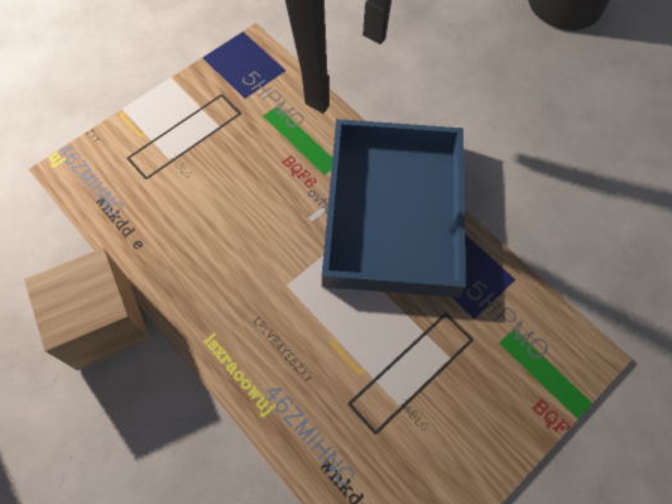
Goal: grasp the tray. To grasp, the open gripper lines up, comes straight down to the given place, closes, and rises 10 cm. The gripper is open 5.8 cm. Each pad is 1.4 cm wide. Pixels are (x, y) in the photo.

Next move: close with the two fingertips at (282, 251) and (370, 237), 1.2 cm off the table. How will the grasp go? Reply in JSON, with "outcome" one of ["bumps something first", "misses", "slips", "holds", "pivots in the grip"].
{"outcome": "holds"}
